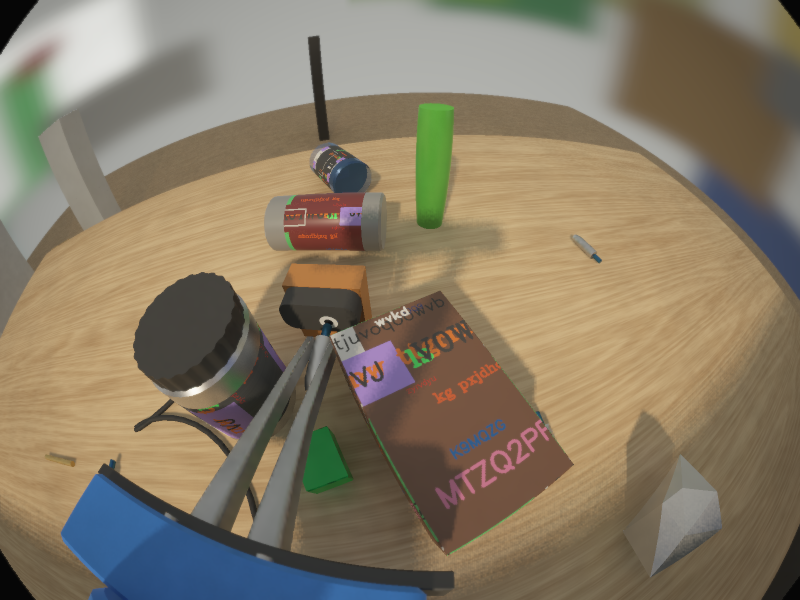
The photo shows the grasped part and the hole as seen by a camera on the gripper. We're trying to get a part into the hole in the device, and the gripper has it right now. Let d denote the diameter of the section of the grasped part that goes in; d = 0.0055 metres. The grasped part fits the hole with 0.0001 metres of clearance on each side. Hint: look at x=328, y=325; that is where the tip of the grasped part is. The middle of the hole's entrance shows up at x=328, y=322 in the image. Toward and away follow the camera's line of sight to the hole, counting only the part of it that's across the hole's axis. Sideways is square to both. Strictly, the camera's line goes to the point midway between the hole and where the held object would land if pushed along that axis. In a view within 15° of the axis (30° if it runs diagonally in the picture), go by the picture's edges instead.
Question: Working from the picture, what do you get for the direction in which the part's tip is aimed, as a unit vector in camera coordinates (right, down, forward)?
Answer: [0.05, -0.77, 0.64]
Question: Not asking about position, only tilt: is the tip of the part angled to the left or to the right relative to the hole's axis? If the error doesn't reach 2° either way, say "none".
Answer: none
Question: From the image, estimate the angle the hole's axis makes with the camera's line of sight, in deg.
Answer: 57
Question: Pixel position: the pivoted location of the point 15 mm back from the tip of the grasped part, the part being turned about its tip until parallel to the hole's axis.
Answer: x=322, y=346
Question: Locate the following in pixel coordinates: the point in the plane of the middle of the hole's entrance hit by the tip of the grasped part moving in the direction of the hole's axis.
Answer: x=328, y=322
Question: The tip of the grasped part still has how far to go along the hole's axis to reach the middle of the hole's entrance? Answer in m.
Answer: 0.0020 m
